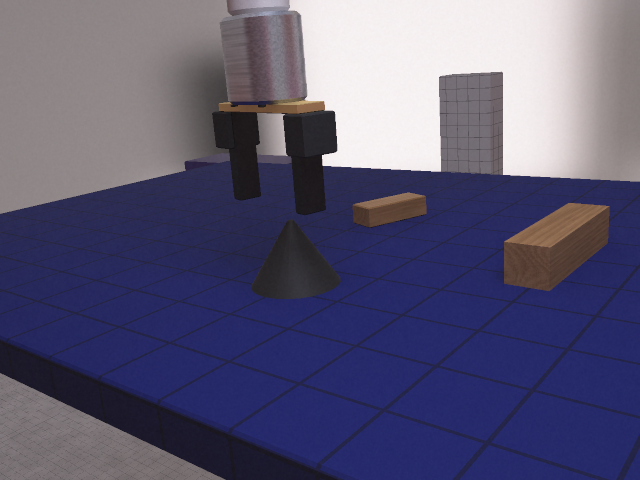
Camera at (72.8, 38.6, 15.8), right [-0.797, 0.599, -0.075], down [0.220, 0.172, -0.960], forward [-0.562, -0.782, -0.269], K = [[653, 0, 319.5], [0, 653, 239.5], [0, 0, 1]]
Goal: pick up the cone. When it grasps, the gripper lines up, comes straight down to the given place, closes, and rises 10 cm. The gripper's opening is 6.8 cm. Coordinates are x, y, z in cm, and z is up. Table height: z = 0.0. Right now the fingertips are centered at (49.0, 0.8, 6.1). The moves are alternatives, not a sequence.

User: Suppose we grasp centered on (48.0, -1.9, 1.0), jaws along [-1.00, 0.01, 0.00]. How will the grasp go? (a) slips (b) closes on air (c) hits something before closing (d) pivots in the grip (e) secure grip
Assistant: a

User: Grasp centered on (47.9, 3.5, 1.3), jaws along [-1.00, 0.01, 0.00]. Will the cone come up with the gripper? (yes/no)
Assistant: no

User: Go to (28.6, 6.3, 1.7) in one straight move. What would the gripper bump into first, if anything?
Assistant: The bar
